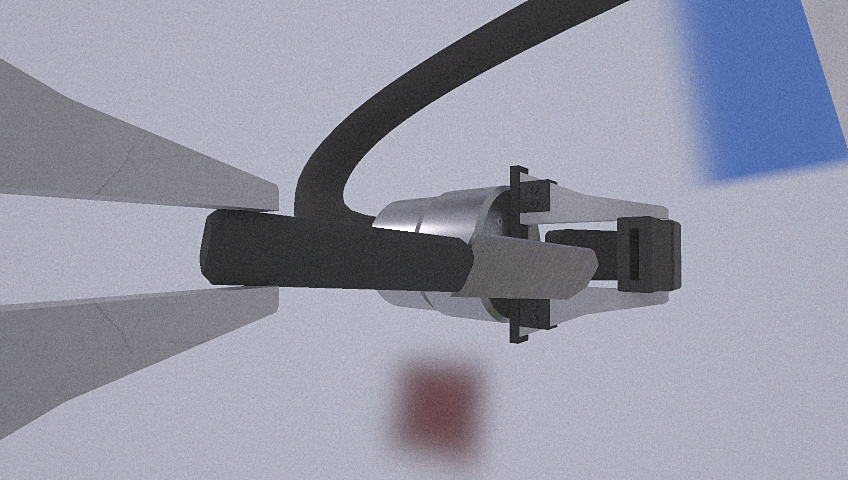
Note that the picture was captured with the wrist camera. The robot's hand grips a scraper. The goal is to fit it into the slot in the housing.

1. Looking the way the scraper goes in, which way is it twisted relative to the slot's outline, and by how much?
Clockwise, 30°
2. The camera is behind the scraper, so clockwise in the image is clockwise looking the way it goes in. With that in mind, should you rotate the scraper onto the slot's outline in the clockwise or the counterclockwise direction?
Rotate it in the counterclockwise direction.
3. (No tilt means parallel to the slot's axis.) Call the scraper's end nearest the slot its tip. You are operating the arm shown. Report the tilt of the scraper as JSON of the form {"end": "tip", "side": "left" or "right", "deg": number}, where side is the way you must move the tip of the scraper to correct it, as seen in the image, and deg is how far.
{"end": "tip", "side": "left", "deg": 14}
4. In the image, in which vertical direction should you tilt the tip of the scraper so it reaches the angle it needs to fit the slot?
Up
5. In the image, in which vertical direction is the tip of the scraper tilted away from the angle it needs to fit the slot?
Down
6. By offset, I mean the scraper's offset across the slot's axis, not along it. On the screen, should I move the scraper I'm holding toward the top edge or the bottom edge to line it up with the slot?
top
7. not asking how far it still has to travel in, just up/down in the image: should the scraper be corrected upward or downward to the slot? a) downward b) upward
b
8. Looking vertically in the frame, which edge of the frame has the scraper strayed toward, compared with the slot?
The bottom edge
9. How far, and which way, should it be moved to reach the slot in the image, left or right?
5.9 mm right
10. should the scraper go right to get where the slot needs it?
yes
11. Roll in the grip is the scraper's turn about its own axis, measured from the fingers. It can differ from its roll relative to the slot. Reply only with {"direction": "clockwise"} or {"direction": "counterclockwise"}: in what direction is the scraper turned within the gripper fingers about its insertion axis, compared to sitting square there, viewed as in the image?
{"direction": "clockwise"}
